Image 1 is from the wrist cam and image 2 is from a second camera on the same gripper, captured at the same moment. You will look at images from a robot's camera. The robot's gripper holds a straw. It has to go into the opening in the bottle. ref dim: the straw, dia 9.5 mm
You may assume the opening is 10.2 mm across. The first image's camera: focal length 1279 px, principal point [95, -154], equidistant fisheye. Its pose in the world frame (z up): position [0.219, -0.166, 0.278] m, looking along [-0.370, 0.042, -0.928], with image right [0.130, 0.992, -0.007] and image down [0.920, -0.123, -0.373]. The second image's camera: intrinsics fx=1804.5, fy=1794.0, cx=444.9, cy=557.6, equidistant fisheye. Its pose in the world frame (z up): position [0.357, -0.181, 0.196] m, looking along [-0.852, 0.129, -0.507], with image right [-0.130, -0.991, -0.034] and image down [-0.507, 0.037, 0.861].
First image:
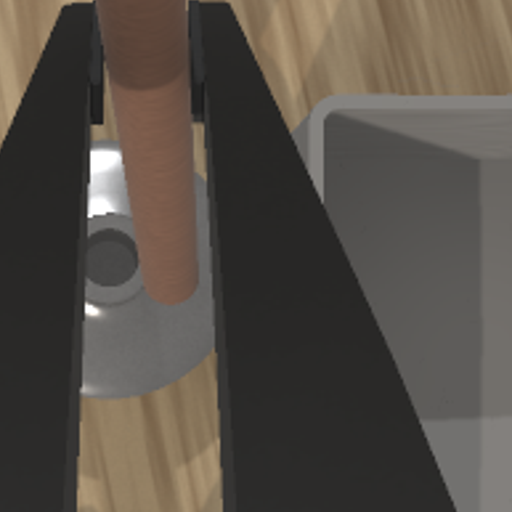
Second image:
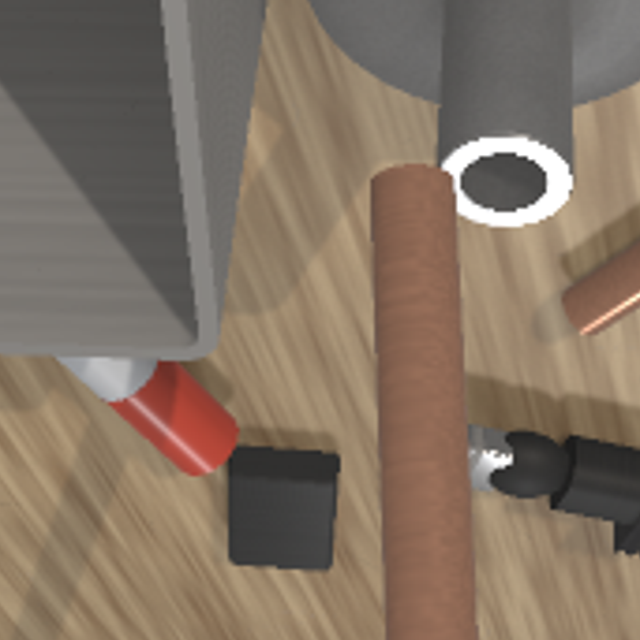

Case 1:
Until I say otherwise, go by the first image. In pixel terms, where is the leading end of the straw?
[170, 278]

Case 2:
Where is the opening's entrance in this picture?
[109, 257]

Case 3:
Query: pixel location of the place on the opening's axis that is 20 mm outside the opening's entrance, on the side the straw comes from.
[109, 250]

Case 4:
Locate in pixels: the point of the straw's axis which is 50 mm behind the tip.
[158, 162]

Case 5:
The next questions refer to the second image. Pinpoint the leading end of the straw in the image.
[412, 183]

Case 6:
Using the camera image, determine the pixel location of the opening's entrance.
[504, 182]

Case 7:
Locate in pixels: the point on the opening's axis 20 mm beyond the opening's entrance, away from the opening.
[501, 320]

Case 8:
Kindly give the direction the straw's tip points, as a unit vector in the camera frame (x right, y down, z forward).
[-0.04, -0.96, 0.26]

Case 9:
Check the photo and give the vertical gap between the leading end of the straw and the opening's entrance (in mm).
4 mm

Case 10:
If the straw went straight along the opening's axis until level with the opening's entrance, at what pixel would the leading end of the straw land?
[413, 157]

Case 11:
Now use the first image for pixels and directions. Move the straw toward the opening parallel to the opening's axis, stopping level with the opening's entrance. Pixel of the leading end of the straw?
[169, 279]

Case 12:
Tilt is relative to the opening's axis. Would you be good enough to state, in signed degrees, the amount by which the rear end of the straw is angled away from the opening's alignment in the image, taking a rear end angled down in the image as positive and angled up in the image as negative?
-15.4°

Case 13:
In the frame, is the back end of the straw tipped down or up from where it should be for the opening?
up

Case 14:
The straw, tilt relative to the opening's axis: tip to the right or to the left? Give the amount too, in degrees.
Right, 4.4°

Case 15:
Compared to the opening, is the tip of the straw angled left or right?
Right.

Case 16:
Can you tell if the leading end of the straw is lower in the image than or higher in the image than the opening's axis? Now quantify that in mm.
Lower, 4 mm

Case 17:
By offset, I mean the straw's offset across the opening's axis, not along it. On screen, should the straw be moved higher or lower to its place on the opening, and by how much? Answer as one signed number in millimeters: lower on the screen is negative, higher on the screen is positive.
+4 mm

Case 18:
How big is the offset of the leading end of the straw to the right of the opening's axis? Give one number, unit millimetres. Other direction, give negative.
10
